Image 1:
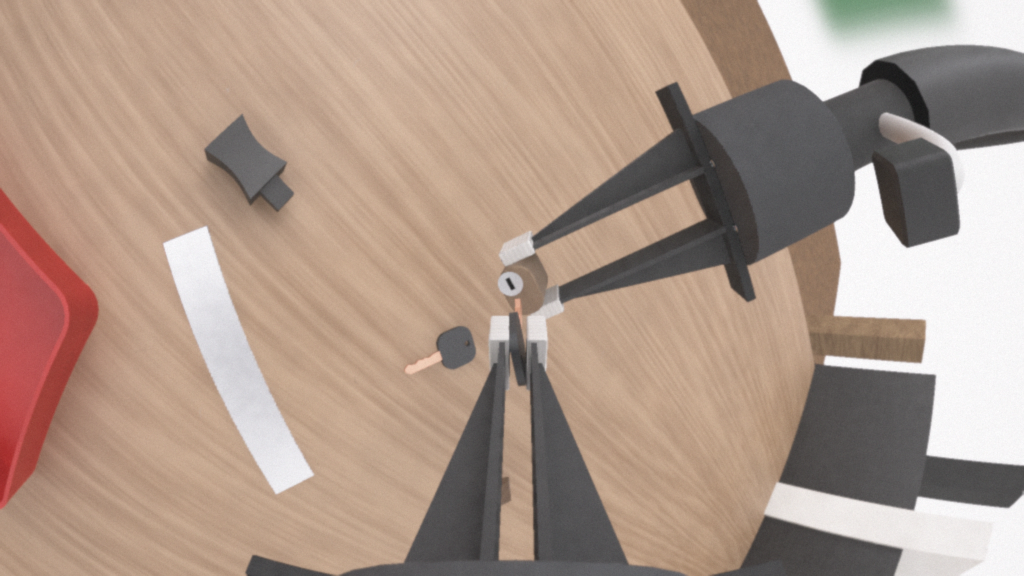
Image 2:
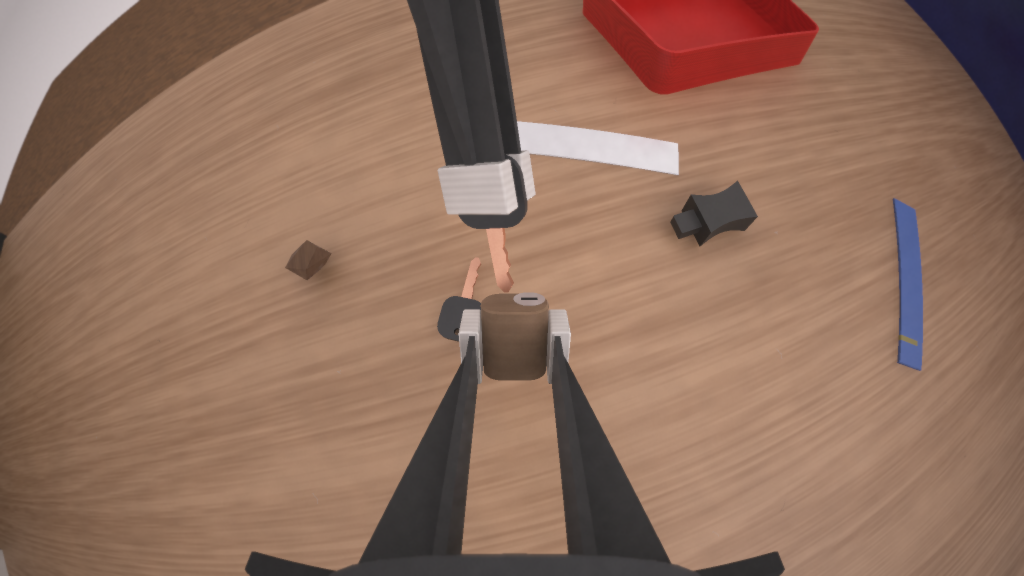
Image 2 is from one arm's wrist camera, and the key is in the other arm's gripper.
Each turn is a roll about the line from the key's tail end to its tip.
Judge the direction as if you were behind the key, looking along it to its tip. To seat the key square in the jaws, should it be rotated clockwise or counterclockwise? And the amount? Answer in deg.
10° clockwise
